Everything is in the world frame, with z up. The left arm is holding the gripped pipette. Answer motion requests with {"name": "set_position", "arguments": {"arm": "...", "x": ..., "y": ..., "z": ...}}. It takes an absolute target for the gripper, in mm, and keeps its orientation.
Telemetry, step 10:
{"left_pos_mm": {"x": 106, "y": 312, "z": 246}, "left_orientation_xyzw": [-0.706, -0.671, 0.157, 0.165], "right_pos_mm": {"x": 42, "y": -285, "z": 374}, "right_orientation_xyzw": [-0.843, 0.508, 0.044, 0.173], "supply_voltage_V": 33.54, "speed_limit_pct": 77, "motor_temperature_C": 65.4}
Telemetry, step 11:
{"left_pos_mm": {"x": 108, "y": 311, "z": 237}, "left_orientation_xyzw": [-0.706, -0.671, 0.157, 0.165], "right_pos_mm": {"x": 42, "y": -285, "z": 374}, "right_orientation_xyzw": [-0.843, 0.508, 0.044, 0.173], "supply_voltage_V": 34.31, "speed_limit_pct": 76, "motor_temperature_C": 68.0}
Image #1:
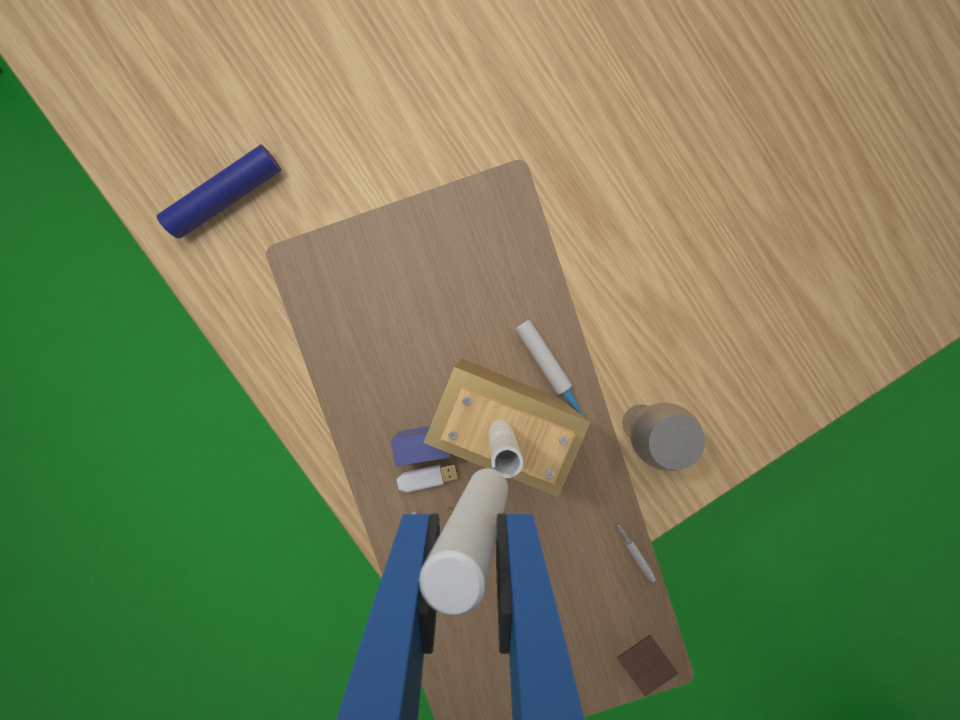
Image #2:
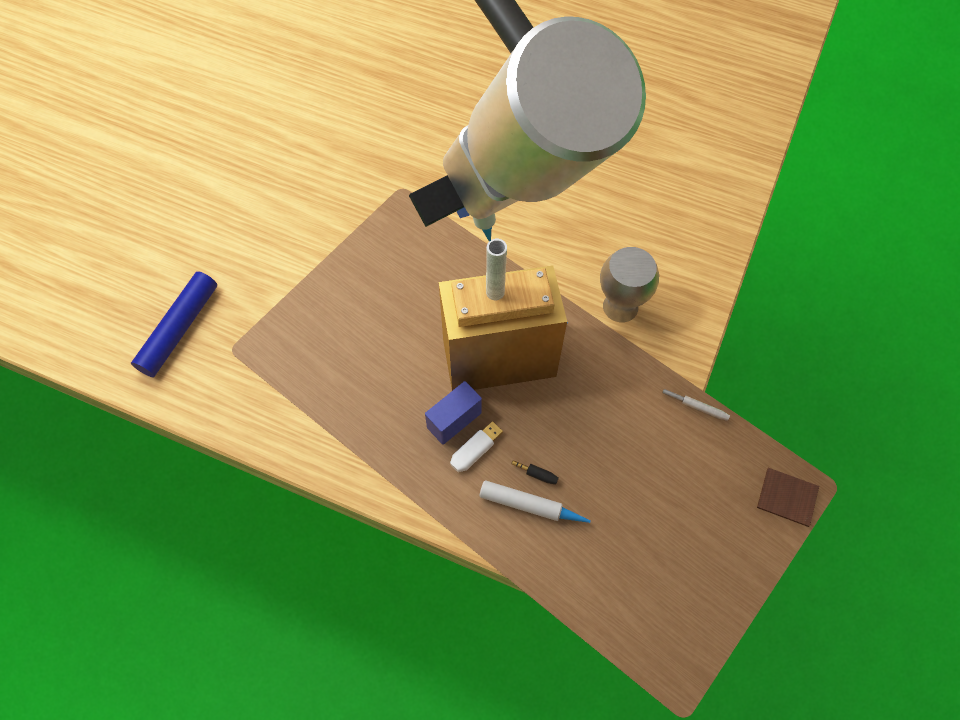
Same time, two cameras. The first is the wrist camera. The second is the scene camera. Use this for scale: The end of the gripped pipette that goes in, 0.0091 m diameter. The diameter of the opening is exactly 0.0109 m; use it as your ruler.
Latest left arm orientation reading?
[-0.706, -0.671, 0.157, 0.165]

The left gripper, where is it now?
{"x": 108, "y": 311, "z": 237}

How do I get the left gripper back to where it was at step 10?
{"name": "set_position", "arguments": {"arm": "left", "x": 106, "y": 312, "z": 246}}

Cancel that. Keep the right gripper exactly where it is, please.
{"name": "set_position", "arguments": {"arm": "right", "x": 42, "y": -285, "z": 374}}
